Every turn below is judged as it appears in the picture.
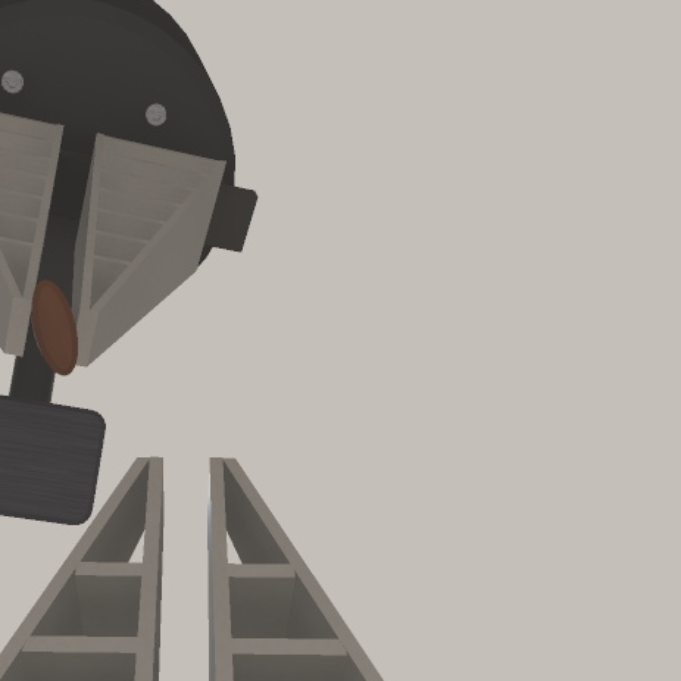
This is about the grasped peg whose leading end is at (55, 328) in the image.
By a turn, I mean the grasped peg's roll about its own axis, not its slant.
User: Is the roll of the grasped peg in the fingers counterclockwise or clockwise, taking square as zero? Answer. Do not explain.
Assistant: counterclockwise
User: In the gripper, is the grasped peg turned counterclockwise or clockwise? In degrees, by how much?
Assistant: 23 degrees counterclockwise
